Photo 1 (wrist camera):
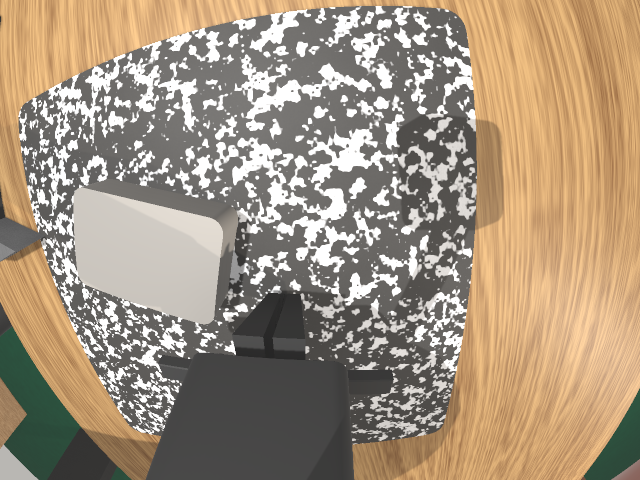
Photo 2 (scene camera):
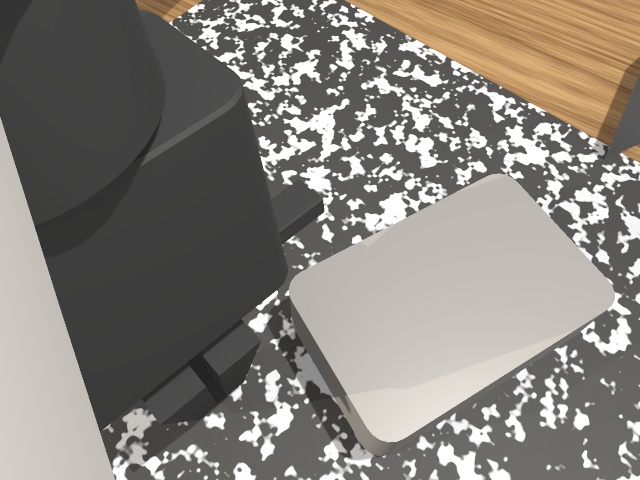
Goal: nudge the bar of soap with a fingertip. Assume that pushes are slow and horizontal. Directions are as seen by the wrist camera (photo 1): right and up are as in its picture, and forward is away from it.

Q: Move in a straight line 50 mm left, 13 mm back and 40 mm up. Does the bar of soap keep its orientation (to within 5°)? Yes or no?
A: No

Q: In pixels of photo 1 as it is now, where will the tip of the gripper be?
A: [182, 223]

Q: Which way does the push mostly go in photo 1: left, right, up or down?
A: left

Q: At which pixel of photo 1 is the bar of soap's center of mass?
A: [149, 247]

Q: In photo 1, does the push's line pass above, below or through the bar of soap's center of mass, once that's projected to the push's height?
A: Above it
